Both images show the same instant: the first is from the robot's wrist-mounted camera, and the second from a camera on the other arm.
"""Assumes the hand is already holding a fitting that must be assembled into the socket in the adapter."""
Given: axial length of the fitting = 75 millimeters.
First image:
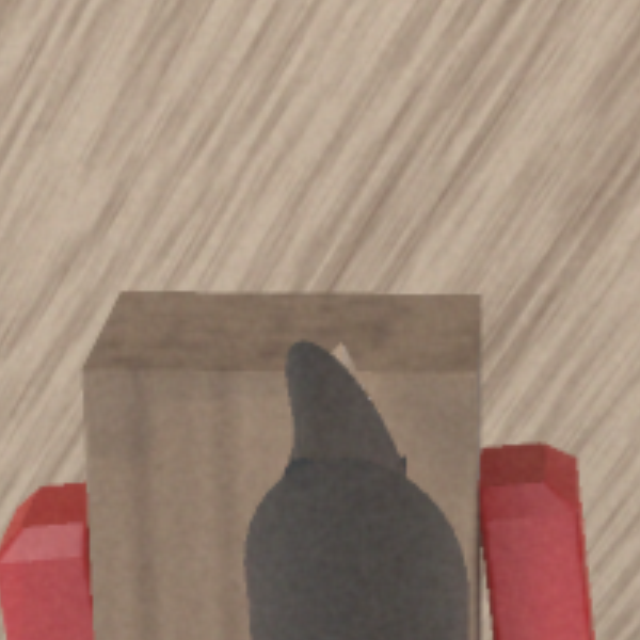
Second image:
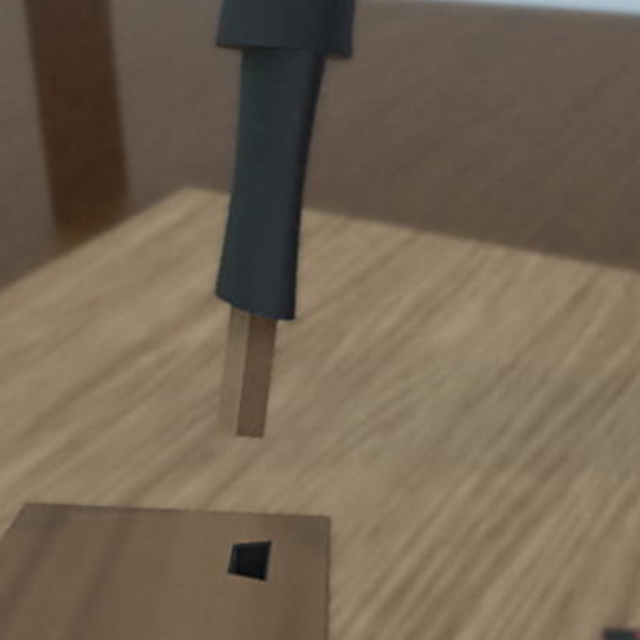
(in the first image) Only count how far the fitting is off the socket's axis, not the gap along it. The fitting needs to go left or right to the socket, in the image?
Right
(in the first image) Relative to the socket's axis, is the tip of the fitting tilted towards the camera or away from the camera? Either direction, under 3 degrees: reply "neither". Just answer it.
Away
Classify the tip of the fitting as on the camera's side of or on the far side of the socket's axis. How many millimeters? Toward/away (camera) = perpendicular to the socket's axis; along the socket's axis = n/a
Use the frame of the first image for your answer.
10.9 mm to the camera's side
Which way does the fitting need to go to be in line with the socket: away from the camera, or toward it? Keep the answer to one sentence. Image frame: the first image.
It needs to go away from the camera.
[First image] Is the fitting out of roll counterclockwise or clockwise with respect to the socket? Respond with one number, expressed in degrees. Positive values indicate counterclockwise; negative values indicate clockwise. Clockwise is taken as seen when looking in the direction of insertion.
26
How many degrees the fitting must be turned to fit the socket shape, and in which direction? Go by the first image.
26° clockwise
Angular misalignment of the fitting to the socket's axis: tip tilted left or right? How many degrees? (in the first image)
5 degrees left
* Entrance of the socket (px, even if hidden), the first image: (384, 503)
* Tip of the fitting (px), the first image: (347, 388)
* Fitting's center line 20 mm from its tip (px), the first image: (352, 494)
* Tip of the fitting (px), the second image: (238, 429)
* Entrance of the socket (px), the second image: (249, 559)
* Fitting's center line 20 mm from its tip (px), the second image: (265, 201)
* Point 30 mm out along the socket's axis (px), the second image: (253, 181)
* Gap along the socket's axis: 6.7 mm
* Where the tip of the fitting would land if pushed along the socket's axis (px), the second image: (237, 501)
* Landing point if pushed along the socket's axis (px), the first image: (355, 350)
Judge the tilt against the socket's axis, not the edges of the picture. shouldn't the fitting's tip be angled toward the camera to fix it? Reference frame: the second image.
no
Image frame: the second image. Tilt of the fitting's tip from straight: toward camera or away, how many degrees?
Toward, 5°
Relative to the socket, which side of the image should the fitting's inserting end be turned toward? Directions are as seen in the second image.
Right
